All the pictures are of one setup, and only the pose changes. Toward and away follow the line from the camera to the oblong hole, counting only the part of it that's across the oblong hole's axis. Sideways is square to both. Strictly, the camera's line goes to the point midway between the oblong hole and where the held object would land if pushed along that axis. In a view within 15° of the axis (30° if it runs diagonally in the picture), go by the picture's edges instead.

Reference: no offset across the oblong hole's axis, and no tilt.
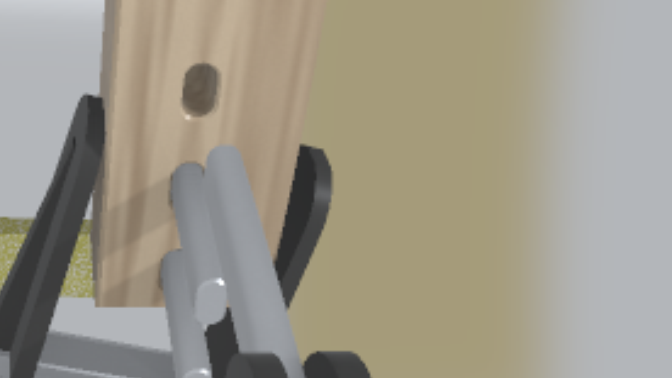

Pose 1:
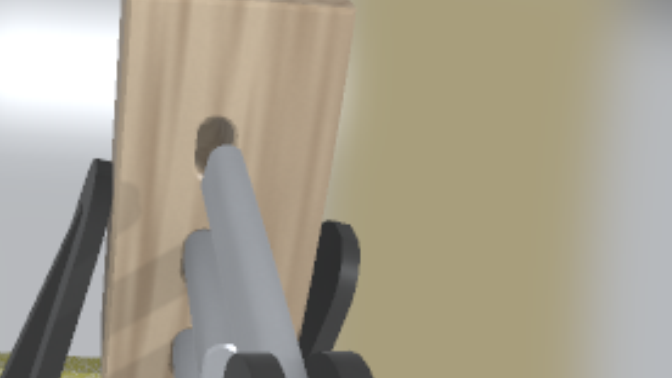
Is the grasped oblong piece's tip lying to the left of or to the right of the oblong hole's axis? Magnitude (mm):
0 mm
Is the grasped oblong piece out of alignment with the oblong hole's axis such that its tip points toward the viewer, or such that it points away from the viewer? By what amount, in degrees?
Toward, 9°
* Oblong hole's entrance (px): (214, 149)
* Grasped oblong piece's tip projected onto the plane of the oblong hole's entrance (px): (215, 148)

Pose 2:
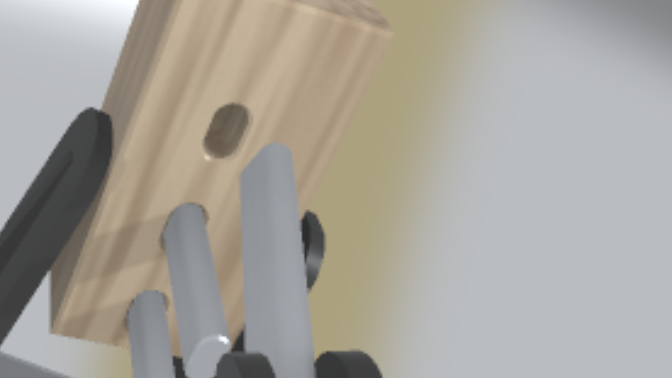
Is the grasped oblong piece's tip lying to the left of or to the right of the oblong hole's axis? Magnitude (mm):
Right, 4 mm
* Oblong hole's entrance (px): (226, 133)
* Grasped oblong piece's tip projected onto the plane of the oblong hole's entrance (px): (252, 127)

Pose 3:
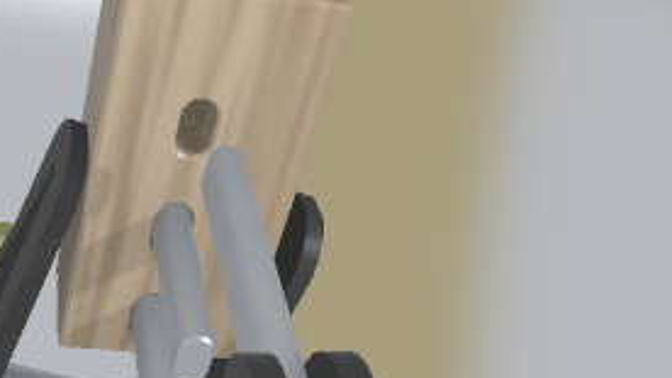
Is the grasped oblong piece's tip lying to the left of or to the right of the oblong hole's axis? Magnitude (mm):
Right, 2 mm
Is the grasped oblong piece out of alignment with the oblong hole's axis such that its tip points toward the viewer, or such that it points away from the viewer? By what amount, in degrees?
0°
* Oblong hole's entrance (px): (196, 129)
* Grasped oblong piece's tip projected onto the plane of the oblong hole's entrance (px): (212, 136)
